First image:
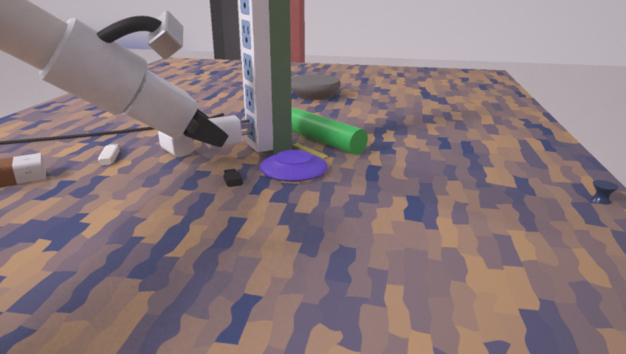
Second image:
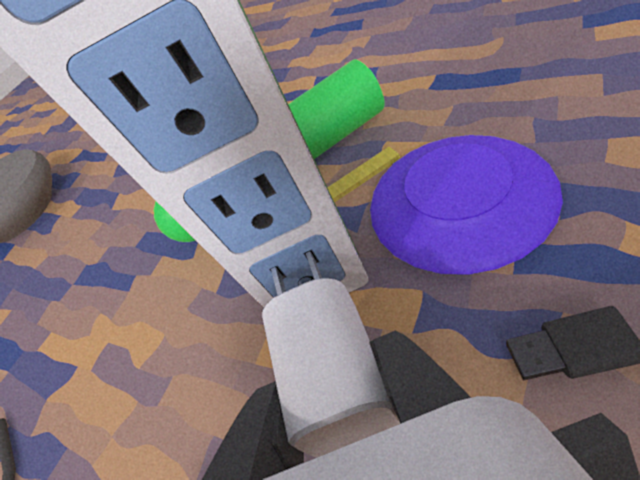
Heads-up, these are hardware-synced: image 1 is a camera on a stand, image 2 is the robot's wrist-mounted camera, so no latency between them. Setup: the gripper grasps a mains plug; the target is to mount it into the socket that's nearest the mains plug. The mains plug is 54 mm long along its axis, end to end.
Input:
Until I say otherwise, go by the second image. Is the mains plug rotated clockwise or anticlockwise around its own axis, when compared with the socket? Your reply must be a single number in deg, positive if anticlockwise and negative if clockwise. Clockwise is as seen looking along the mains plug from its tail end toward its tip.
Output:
-2
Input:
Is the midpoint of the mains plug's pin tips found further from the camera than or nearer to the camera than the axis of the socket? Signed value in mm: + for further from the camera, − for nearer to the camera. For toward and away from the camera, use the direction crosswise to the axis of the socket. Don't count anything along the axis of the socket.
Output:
-1
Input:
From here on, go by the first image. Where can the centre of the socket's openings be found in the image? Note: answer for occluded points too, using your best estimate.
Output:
[251, 128]
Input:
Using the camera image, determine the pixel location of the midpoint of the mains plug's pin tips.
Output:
[250, 127]
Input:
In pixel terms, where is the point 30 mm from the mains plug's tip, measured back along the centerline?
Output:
[226, 131]
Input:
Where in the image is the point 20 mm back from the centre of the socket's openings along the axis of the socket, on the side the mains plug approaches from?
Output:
[235, 130]
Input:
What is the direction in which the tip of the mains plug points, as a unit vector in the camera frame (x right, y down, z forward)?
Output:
[0.88, -0.19, 0.43]
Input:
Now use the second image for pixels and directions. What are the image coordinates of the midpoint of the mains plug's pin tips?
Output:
[298, 272]
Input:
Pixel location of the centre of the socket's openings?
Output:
[300, 273]
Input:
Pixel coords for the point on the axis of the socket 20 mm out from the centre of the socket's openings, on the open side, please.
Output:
[315, 321]
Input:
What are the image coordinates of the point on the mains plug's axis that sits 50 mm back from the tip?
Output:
[344, 418]
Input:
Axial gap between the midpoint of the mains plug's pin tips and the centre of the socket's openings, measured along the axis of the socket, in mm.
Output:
0 mm
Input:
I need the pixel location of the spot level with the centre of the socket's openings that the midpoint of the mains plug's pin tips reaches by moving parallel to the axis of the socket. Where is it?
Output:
[298, 272]
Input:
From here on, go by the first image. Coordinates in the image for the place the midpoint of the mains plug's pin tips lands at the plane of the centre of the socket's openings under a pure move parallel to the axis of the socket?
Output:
[250, 127]
